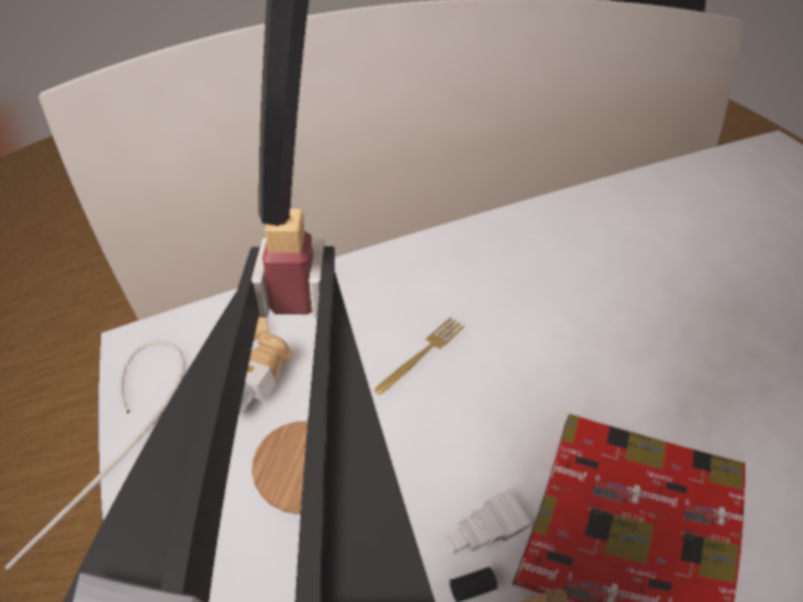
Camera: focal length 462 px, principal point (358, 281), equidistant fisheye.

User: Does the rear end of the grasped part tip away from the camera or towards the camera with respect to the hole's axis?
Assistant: towards

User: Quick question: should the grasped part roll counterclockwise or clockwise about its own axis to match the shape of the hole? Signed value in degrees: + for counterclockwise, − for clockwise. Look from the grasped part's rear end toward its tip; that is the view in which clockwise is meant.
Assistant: -23

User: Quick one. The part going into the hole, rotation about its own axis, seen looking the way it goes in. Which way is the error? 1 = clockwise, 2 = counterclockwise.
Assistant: 2

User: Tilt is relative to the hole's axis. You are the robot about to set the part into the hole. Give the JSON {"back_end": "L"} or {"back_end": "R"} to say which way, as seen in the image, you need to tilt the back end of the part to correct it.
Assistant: {"back_end": "L"}

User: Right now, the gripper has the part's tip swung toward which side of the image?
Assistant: Left

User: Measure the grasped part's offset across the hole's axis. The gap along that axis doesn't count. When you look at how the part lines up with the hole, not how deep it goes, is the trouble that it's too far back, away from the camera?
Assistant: No

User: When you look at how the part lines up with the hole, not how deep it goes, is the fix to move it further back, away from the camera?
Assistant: Yes

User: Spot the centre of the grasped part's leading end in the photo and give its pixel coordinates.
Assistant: (274, 217)

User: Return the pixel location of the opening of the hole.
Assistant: (284, 218)

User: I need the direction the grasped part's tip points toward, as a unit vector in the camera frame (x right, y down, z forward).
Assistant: [-0.15, 0.68, 0.72]

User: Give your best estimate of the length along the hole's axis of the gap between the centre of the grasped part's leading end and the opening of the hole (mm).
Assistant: 21.9

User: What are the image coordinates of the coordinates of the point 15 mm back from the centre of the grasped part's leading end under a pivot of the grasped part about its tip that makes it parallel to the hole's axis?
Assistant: (260, 96)

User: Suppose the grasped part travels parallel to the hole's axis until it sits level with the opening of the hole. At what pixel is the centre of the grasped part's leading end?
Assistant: (291, 340)

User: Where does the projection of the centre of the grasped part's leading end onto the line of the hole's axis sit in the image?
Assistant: (273, 118)

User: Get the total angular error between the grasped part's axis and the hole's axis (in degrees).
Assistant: 10
